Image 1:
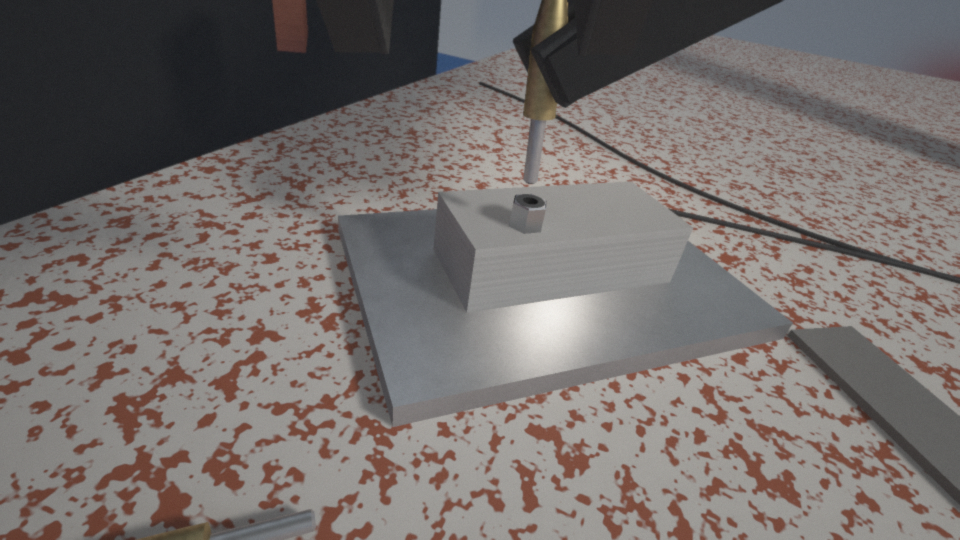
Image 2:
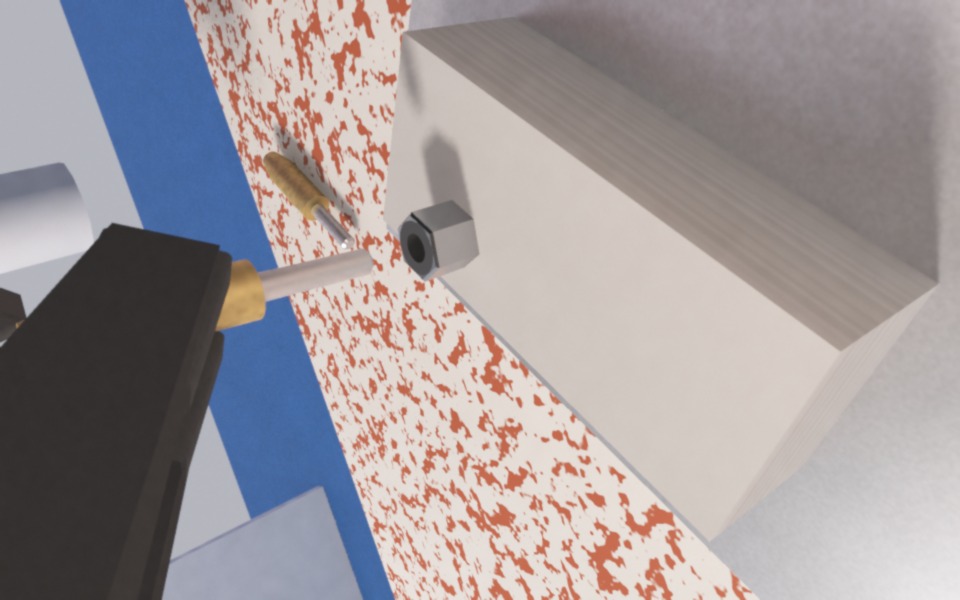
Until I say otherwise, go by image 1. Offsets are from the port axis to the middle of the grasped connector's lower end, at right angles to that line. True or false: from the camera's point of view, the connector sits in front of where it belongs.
True
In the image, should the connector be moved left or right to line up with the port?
Right
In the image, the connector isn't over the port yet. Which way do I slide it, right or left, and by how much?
Right, 1 mm
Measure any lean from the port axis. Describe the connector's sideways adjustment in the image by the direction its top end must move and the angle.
Right, 3°
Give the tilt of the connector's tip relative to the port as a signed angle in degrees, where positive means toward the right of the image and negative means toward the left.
+3°
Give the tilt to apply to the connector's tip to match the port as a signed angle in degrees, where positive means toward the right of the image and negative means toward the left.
-3°
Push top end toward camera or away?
toward
